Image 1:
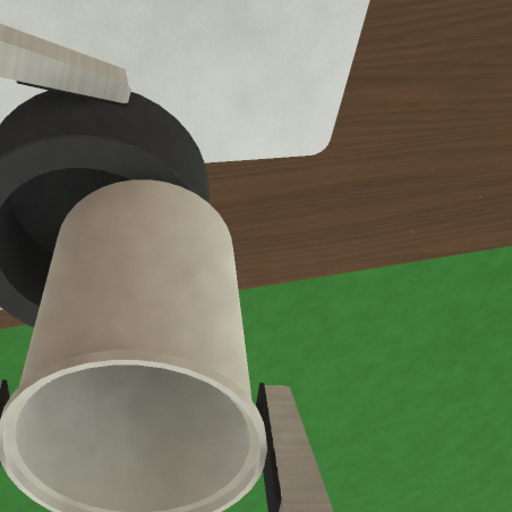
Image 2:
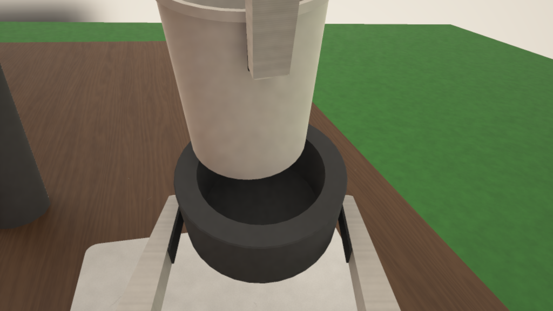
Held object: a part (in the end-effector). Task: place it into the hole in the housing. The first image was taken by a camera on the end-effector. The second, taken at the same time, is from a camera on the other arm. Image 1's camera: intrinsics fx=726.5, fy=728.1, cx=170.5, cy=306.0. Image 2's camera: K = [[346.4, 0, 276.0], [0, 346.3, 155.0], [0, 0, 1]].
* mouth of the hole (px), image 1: (86, 250)
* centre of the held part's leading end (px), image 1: (145, 256)
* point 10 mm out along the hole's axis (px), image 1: (81, 279)
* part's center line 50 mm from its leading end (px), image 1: (132, 446)
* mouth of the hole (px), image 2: (261, 168)
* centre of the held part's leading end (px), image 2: (249, 134)
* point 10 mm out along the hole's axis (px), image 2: (261, 146)
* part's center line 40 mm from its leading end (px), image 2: (244, 18)
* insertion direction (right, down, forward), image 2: [-0.03, 0.66, 0.75]
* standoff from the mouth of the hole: 3 mm
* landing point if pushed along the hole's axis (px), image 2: (249, 141)
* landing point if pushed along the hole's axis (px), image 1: (145, 248)

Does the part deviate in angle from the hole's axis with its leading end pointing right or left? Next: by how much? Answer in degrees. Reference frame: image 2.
0°

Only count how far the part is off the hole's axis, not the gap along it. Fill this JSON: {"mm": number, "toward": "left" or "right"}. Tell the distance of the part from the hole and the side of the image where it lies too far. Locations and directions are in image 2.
{"mm": 4, "toward": "left"}

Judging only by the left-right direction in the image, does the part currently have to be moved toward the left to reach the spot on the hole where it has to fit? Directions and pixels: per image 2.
No

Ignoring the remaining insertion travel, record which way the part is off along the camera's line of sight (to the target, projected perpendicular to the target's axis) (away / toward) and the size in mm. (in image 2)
Away, 12 mm

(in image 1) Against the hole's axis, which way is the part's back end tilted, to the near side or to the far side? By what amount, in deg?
0°
